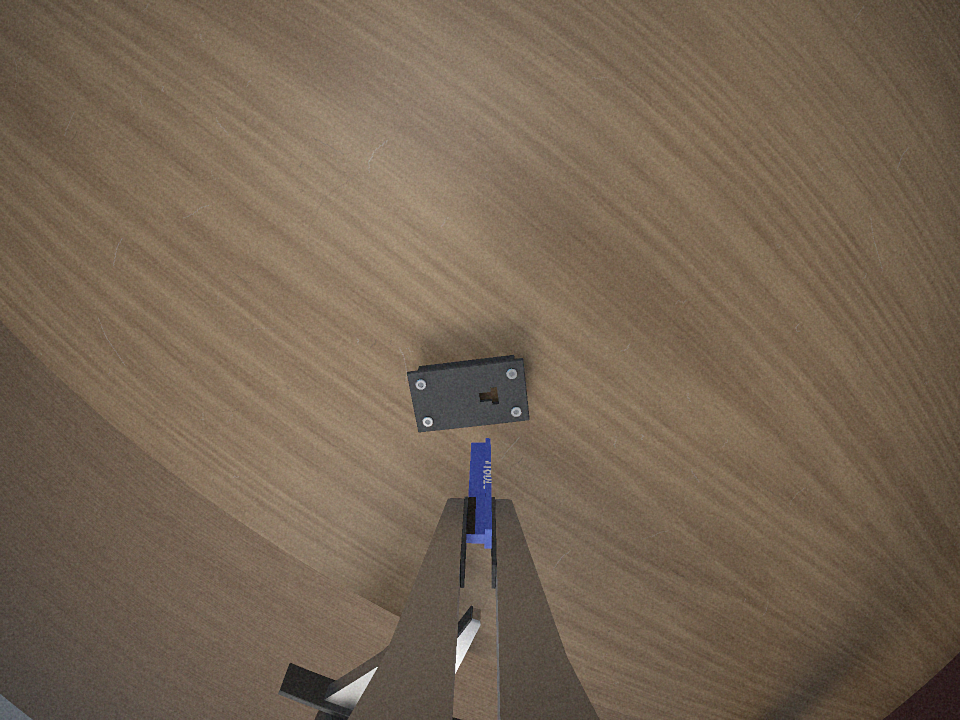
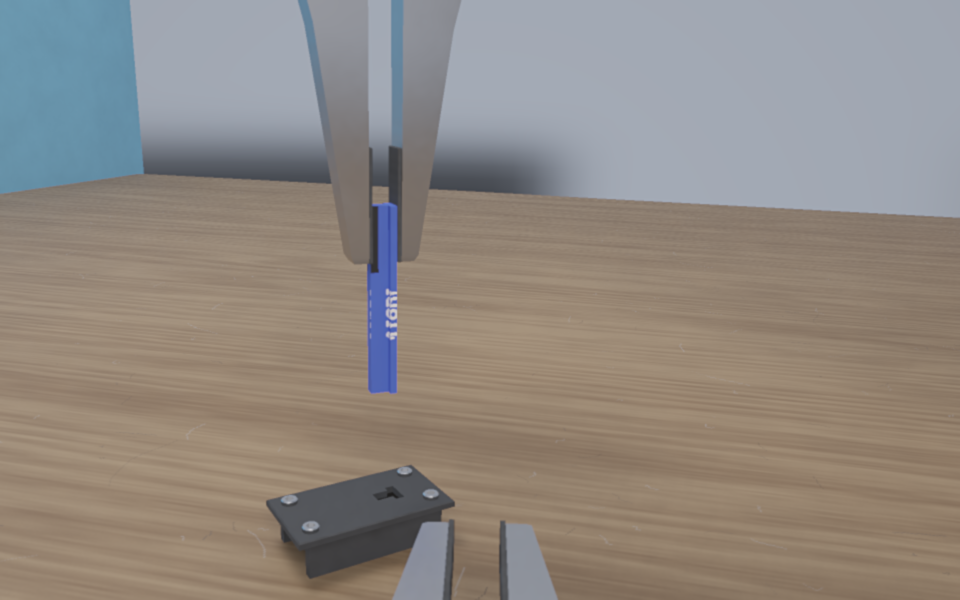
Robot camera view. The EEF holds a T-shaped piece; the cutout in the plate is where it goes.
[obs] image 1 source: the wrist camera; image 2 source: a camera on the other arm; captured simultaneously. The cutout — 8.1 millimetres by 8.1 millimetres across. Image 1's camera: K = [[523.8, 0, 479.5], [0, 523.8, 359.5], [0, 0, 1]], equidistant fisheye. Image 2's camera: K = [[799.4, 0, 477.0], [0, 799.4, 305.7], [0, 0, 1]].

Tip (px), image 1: (480, 446)
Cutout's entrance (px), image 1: (488, 396)
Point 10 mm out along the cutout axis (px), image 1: (488, 406)
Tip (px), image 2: (381, 390)
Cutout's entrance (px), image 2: (386, 494)
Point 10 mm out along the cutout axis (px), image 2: (386, 465)
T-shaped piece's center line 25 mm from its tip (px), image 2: (381, 308)
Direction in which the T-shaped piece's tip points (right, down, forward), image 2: [-0.03, 0.97, 0.26]
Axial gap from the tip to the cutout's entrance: 36.7 mm
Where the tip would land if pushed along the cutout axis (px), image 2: (382, 502)
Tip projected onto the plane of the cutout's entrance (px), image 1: (481, 406)
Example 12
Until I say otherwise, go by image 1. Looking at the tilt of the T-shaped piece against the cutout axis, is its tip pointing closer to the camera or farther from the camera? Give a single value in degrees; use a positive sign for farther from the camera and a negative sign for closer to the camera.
0
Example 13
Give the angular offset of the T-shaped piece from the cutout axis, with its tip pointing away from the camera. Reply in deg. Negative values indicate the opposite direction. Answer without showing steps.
0
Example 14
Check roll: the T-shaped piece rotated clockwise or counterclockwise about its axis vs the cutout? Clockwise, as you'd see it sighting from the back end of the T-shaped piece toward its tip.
Clockwise
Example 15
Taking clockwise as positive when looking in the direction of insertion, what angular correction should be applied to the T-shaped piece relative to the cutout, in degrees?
-8°
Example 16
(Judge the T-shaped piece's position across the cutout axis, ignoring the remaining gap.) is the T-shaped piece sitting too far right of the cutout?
no
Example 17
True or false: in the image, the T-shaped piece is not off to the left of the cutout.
False
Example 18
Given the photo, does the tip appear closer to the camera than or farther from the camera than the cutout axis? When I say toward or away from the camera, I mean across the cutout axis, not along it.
Farther
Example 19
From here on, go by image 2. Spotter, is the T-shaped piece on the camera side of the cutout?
Yes
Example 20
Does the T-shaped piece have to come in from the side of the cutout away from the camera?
No
